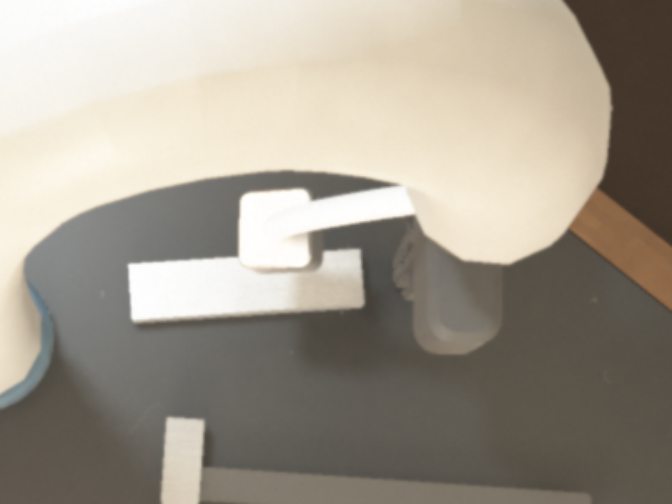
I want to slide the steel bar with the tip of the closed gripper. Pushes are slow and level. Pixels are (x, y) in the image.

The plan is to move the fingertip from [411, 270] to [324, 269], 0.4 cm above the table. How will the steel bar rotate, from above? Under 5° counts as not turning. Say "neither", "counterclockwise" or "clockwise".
neither
